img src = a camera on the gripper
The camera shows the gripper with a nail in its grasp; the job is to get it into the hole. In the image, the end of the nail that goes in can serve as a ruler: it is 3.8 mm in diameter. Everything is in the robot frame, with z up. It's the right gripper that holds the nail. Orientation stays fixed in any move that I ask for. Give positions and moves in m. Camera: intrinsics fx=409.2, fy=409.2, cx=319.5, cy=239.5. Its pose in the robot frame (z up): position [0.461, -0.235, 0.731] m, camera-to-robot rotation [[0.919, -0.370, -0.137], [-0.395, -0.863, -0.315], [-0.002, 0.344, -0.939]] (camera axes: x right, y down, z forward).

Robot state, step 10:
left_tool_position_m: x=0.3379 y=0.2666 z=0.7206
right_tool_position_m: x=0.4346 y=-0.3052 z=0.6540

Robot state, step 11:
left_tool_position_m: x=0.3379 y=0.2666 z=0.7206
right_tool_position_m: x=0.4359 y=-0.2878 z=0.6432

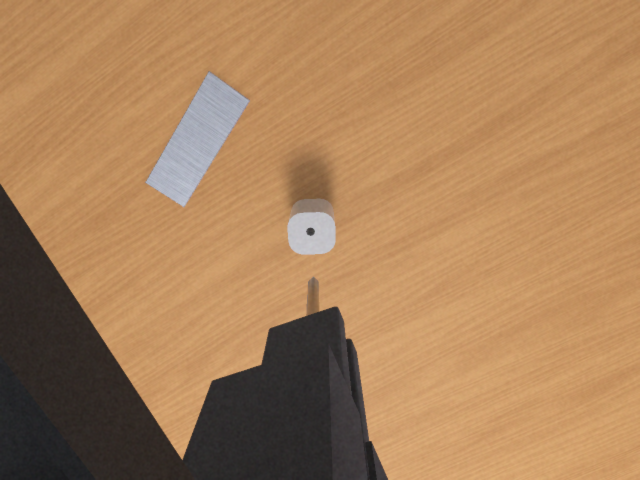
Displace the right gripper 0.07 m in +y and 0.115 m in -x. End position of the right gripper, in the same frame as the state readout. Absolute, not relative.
x=0.3209 y=-0.2178 z=0.6432
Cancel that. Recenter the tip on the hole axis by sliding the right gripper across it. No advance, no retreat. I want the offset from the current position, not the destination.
x=-0.0052 y=-0.0053 z=0.0000
